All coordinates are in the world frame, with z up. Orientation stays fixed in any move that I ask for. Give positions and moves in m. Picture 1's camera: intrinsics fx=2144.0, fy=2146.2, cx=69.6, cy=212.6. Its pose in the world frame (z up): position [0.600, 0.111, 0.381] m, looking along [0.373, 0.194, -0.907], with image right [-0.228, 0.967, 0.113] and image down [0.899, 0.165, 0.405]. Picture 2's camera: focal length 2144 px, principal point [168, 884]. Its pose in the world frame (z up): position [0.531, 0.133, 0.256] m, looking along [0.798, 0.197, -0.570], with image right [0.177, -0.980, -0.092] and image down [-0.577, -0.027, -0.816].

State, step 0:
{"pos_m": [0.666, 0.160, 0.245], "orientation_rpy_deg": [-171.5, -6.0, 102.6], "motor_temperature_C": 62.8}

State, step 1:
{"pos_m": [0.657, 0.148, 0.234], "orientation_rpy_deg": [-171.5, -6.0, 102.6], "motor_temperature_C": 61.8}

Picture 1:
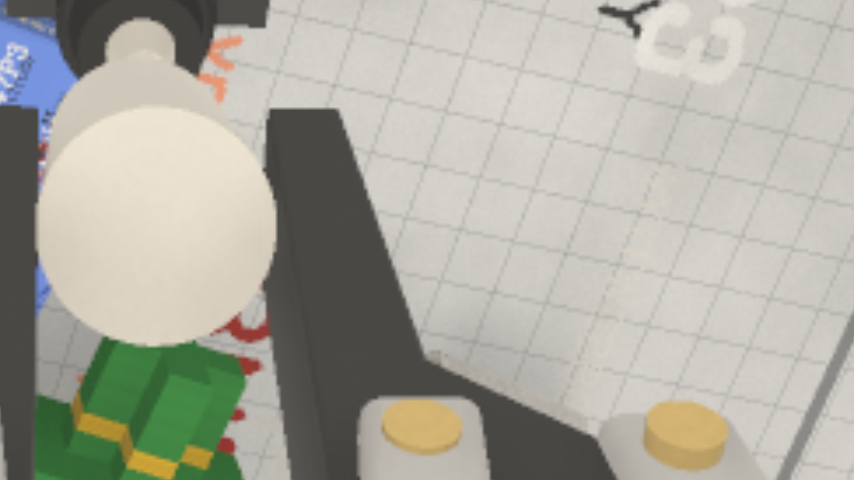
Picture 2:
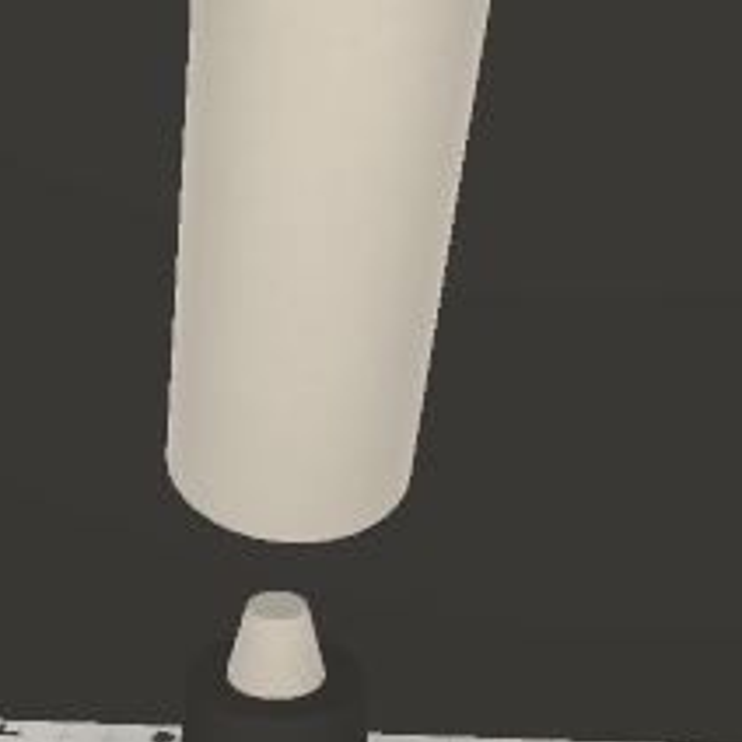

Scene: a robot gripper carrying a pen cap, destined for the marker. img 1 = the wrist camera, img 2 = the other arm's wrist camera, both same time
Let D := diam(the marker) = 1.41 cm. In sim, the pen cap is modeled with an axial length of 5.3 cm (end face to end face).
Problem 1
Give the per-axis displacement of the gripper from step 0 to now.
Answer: [-0.009, -0.012, -0.011]
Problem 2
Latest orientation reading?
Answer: [-171.5, -6.0, 102.6]
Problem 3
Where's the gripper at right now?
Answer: [0.657, 0.148, 0.234]
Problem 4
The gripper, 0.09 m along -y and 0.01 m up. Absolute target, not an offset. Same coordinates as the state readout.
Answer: [0.657, 0.058, 0.244]
